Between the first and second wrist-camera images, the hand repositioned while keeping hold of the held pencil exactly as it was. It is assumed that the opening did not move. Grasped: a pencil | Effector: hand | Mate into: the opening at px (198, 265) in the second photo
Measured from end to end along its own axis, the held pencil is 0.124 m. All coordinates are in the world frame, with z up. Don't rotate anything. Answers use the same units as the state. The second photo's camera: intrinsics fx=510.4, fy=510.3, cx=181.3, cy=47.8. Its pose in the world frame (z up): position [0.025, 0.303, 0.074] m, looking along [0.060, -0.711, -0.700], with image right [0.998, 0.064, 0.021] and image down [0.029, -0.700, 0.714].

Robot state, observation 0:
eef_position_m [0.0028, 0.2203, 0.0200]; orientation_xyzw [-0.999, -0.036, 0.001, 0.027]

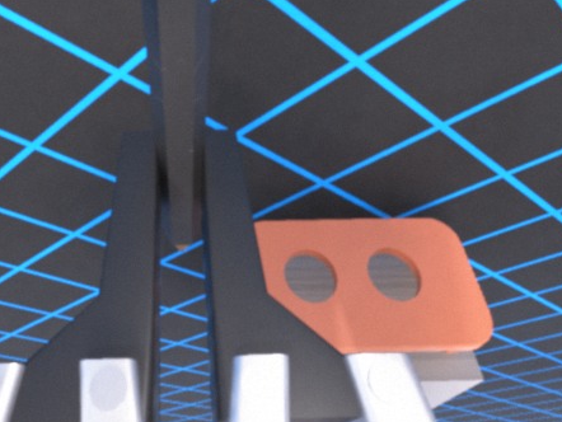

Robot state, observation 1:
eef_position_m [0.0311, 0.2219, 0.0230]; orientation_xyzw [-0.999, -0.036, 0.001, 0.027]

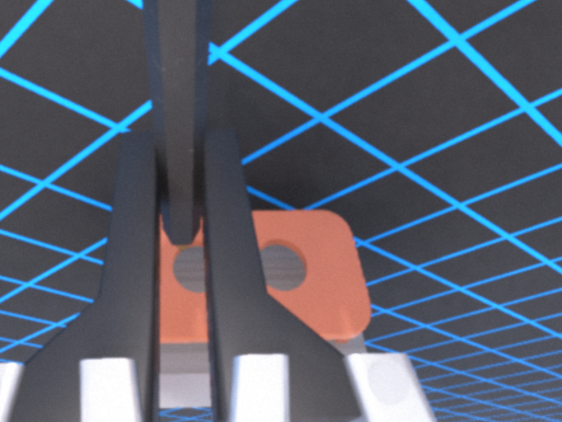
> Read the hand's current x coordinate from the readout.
0.0311 m
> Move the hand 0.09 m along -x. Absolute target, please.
[-0.0589, 0.2219, 0.0230]
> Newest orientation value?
[-0.999, -0.036, 0.001, 0.027]
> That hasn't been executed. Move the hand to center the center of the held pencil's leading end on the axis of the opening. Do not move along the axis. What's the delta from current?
[0.0042, 0.0002, -0.0011]
